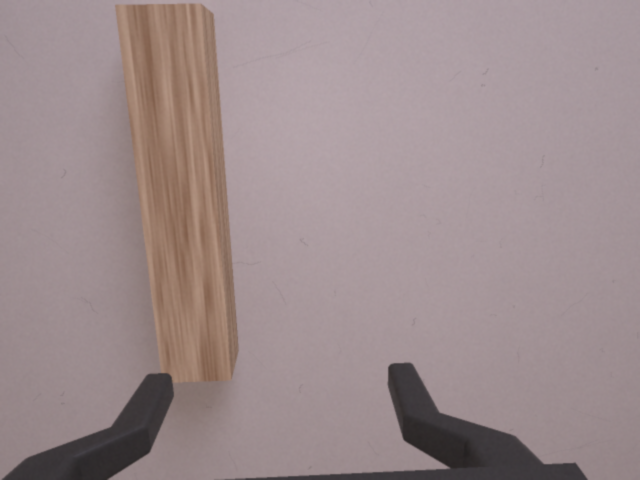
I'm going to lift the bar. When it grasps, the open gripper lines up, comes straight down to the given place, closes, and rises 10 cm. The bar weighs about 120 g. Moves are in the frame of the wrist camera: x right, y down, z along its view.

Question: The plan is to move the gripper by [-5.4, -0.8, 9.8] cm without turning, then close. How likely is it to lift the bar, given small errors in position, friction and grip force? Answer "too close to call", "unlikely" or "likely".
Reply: too close to call

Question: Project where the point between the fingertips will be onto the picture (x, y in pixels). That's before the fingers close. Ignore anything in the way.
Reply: [187, 309]

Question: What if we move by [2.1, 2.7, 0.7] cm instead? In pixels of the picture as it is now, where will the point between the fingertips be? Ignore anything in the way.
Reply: [348, 461]

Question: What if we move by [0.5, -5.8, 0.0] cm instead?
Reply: [297, 185]

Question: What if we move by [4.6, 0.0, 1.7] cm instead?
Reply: [422, 367]

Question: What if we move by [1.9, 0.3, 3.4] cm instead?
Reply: [339, 364]

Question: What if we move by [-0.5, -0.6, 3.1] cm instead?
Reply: [274, 341]

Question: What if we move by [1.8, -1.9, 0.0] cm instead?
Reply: [342, 317]

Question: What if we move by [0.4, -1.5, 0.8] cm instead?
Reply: [294, 327]
